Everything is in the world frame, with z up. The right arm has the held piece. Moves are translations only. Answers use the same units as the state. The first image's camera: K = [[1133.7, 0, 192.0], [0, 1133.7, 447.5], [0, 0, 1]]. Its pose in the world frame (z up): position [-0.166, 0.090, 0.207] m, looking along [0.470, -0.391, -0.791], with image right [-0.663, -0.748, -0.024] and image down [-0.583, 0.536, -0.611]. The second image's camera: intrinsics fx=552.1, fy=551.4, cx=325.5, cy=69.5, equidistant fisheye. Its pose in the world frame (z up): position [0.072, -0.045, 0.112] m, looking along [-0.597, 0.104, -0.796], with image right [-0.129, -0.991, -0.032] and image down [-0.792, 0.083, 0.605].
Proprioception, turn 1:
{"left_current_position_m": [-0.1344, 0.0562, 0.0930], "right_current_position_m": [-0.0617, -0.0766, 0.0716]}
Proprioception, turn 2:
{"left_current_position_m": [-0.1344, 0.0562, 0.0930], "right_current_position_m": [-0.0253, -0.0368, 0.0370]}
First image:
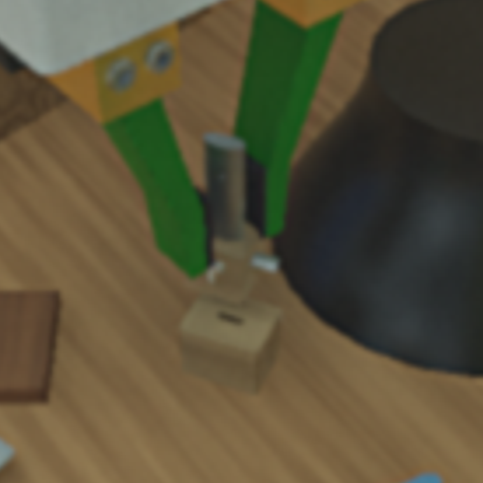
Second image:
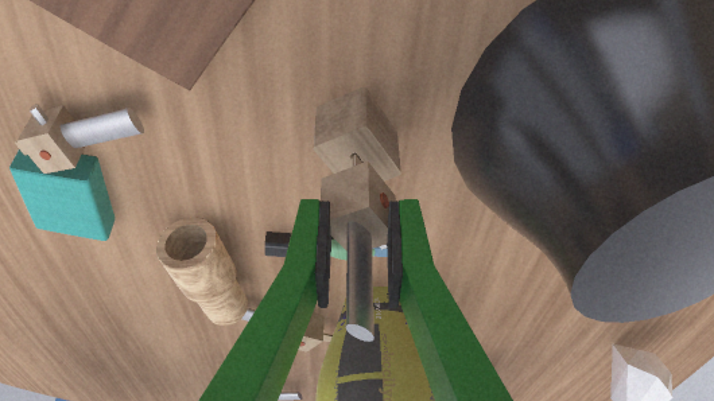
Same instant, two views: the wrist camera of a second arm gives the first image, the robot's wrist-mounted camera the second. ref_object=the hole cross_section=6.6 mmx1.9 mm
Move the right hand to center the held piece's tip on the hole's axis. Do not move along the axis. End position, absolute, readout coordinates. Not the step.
[-0.0280, -0.0364, 0.0370]

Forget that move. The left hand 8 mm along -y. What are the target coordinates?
[-0.1344, 0.0482, 0.0930]
